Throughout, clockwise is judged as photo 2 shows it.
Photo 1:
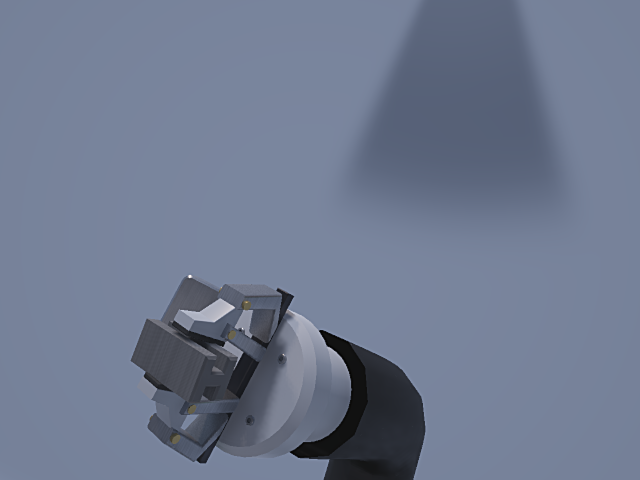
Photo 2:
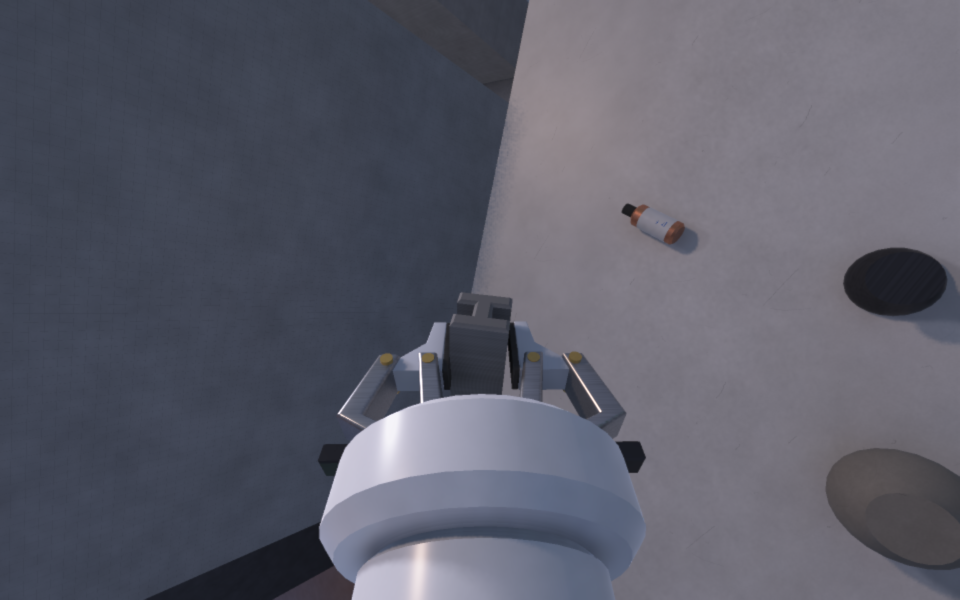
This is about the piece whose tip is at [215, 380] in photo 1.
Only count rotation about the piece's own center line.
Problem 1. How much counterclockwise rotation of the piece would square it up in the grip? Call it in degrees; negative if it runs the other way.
8

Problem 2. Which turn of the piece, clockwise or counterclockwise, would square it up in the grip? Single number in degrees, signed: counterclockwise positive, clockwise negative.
8
